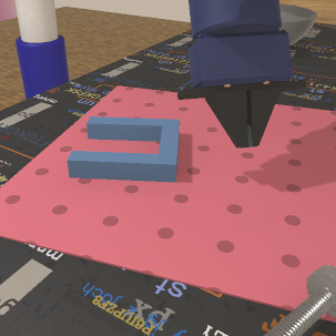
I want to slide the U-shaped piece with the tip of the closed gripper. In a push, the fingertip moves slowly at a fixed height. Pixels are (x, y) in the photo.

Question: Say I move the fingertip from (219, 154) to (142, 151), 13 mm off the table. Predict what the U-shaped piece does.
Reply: It slides, and turns clockwise by about 10° (seen from above).
